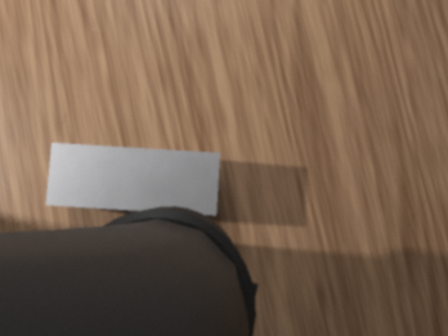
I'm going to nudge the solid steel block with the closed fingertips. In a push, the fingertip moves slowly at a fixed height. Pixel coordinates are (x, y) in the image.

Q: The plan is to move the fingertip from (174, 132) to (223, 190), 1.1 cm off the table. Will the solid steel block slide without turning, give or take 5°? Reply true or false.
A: false
